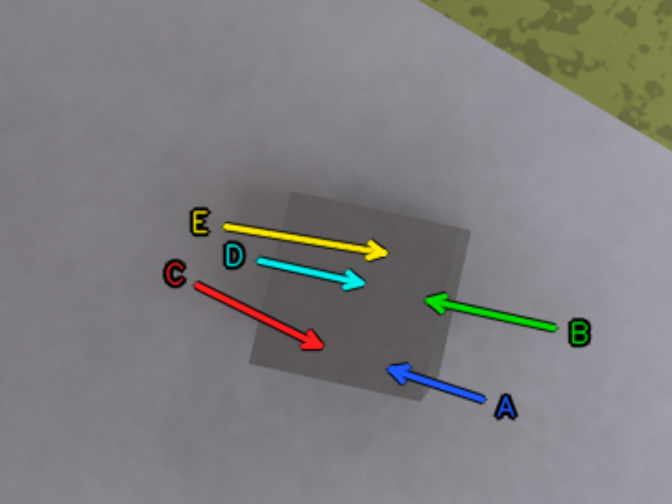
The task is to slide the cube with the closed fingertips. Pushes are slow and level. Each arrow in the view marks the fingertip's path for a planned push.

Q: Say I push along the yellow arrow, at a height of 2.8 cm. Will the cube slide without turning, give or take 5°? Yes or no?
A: No

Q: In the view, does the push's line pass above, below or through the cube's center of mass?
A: Above it

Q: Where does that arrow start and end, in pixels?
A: From (226, 226) to (383, 252)
